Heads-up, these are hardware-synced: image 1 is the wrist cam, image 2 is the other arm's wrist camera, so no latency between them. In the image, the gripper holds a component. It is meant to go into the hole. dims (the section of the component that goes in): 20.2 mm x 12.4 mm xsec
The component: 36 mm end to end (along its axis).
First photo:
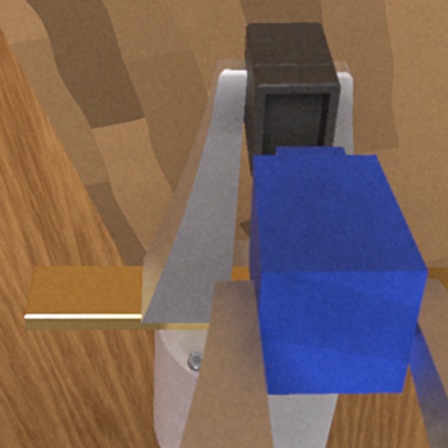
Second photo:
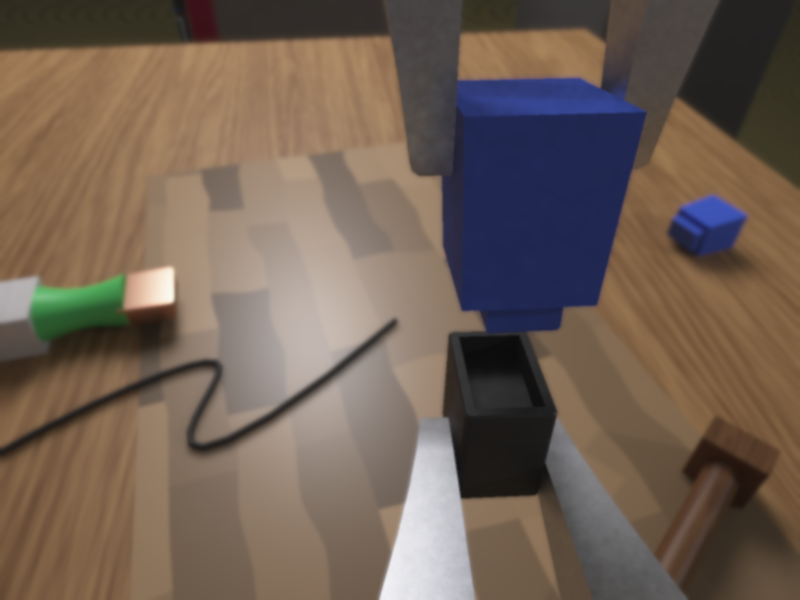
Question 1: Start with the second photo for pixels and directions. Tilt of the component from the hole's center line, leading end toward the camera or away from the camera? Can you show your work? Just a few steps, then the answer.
Leading end at (509, 302)
30 mm back along its center line: (526, 134)
If it were straight, that would be at (534, 139)
The difference has a component of 5.0 px away from the camera
At about 2.21 px/mm, that's 5.0 / 2.21 = 2.3 mm
Its rear end leans asin(2.3 / 30) = 4° that way, so its leading end points toward the camera
Final answer: Toward

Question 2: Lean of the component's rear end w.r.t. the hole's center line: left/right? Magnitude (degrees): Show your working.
Leading end at (509, 302)
30 mm back along its center line: (526, 134)
If it were straight, that would be at (534, 139)
The difference has a component of 9.0 px left
At about 6.73 px/mm, that's 9.0 / 6.73 = 1.3 mm
Its rear end leans asin(1.3 / 30) = 2° that way, so its leading end points right
Final answer: Left, 2 degrees

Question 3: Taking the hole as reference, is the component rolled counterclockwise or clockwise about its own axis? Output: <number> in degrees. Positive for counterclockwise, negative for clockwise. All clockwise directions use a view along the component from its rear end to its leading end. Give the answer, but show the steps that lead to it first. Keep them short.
Across its leading end, its midline runs from (476, 303) to (541, 301)
Matched to the hole, that would run from (476, 303) to (541, 301)
So it's rolled about 0°
Final answer: 0

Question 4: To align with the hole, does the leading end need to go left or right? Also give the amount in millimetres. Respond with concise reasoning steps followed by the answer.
Leading end at (509, 302), hole at (498, 369)
Gap along the axis ≈ 16.1 mm
Pushed straight in, it lands at (499, 369)
Its miss has a component of 0.2 px right
Scale that way ≈ 5.18 px/mm
Offset = 0.2 / 5.18 = 0.0 mm
Final answer: 0.0 mm
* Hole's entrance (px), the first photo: (294, 134)
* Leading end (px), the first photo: (305, 188)
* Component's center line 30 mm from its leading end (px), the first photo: (330, 307)
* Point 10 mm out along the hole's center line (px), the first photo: (300, 166)
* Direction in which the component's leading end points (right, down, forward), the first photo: [-0.03, -0.53, 0.85]
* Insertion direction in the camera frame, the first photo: [-0.05, -0.60, 0.80]
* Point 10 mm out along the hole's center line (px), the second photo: (505, 329)
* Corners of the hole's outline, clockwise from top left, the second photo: (458, 336), (519, 334), (545, 406), (474, 408)
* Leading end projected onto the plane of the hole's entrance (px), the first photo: (294, 134)
